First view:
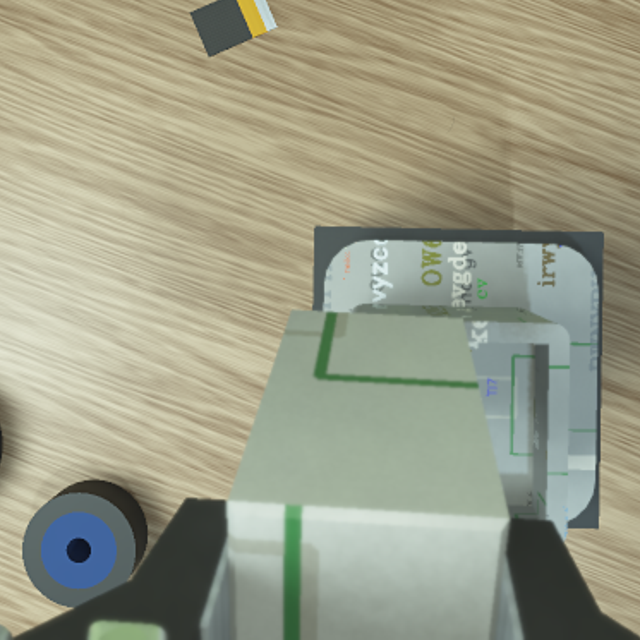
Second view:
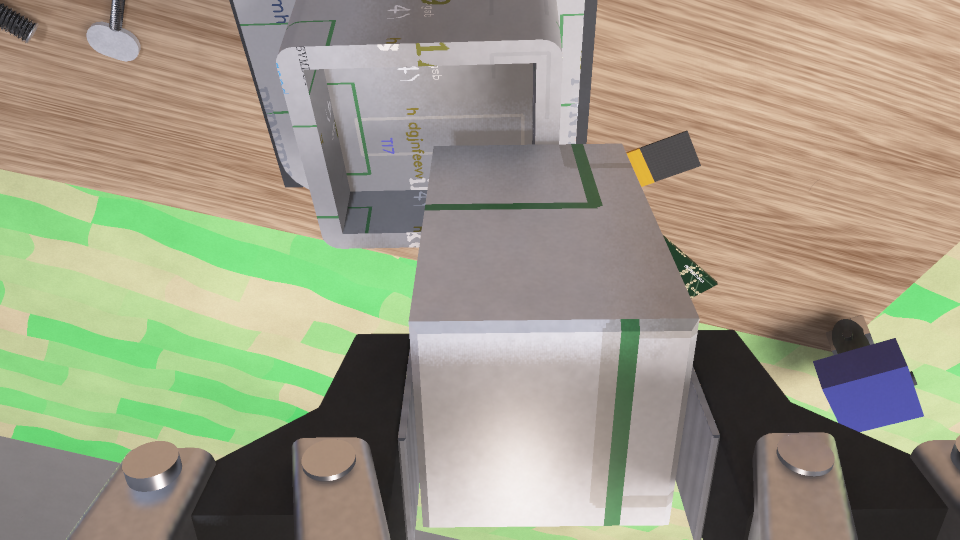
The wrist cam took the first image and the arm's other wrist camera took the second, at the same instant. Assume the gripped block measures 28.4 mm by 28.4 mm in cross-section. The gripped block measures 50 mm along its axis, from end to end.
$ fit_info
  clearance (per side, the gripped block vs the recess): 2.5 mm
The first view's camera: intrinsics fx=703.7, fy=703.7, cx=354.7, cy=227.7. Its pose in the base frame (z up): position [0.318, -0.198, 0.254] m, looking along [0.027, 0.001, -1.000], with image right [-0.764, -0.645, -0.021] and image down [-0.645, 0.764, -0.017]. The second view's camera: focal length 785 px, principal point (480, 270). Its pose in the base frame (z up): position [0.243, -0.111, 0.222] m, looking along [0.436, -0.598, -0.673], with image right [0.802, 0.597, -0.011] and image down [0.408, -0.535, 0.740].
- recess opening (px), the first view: (455, 433)
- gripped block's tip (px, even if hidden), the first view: (373, 387)
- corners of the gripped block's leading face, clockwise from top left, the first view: (297, 312), (456, 321), (445, 458), (295, 449)
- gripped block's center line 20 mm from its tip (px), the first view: (369, 457)
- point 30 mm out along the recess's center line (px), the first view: (481, 493)
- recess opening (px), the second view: (429, 157)
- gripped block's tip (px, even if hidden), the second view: (526, 226)
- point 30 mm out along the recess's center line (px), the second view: (417, 302)
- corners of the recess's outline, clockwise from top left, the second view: (303, 69), (536, 63), (533, 230), (342, 234)
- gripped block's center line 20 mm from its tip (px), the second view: (533, 290)
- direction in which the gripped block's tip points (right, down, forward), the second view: [0.00, -0.49, 0.87]
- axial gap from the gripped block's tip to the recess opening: 6.5 mm
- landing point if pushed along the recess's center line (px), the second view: (524, 198)
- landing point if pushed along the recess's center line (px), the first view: (373, 380)

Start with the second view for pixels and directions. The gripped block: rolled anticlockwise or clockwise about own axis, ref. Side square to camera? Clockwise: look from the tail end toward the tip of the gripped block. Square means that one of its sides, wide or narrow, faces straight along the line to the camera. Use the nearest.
clockwise

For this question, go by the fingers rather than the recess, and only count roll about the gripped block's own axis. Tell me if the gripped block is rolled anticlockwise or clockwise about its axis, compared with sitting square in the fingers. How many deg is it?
0°

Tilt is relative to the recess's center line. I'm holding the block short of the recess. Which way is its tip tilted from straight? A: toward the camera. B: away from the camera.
B

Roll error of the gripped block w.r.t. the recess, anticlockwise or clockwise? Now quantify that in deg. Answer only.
1° clockwise

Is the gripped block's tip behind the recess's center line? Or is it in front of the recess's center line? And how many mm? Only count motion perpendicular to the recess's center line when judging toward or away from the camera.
8.5 mm behind

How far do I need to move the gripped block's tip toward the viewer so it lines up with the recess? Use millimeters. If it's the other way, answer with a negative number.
8.5
